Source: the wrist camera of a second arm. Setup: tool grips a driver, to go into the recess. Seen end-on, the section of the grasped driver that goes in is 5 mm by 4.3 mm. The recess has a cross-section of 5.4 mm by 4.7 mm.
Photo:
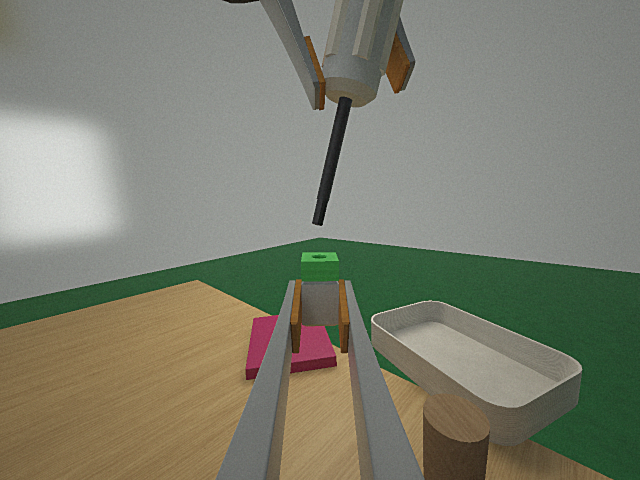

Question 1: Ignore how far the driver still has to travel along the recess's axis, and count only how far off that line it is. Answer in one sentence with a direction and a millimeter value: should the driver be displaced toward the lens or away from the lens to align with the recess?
It should be displaced 13.3 mm toward the lens.
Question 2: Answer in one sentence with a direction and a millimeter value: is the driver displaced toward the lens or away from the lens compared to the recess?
It is displaced 13.3 mm away from the lens.
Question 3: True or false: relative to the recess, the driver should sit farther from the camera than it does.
False
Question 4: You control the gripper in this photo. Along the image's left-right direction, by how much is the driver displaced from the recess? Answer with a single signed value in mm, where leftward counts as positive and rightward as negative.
+0.8 mm
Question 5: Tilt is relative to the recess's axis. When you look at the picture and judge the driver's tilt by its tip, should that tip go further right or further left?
The tip should go further right.
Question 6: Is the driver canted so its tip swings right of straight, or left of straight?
Left
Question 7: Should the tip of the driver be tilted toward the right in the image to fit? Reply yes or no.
yes
